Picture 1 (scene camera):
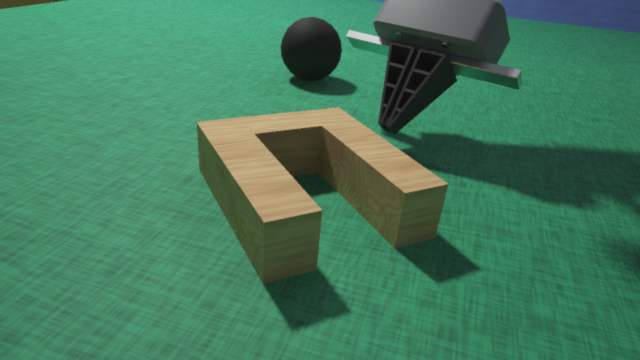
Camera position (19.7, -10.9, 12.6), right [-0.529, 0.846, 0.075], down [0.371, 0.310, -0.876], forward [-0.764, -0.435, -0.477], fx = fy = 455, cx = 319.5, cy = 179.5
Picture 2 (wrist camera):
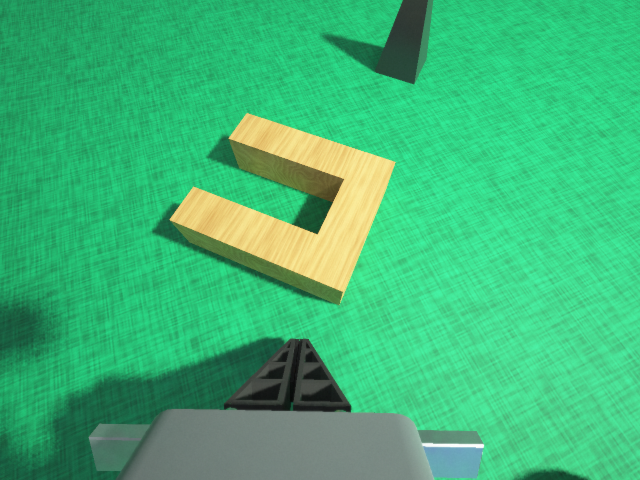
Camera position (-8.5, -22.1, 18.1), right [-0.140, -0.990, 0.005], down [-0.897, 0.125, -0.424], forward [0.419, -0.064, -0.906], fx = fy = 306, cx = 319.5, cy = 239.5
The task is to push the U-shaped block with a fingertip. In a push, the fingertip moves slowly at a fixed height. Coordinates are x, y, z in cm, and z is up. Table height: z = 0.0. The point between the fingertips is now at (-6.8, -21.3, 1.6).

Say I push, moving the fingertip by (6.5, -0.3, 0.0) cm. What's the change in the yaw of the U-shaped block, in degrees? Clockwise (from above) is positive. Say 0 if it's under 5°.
0
